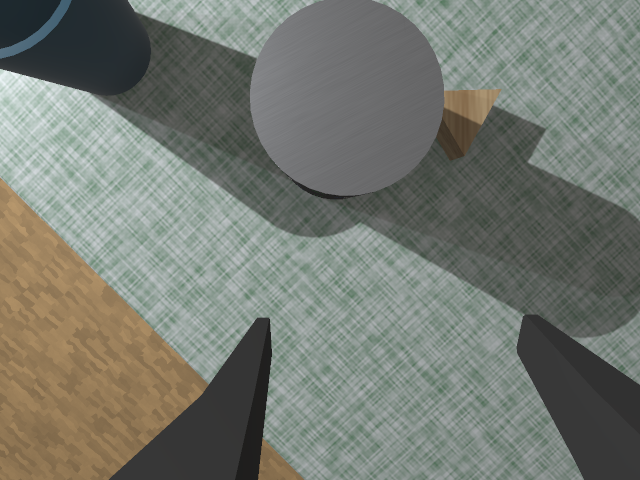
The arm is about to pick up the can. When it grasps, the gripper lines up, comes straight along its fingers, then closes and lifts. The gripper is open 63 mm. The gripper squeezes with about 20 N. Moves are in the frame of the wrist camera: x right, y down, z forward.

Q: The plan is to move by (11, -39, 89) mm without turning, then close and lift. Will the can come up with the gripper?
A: No

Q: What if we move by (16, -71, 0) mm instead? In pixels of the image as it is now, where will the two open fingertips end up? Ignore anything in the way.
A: (335, 55) and (584, 53)

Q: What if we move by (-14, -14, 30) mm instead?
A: (236, 271) and (433, 268)
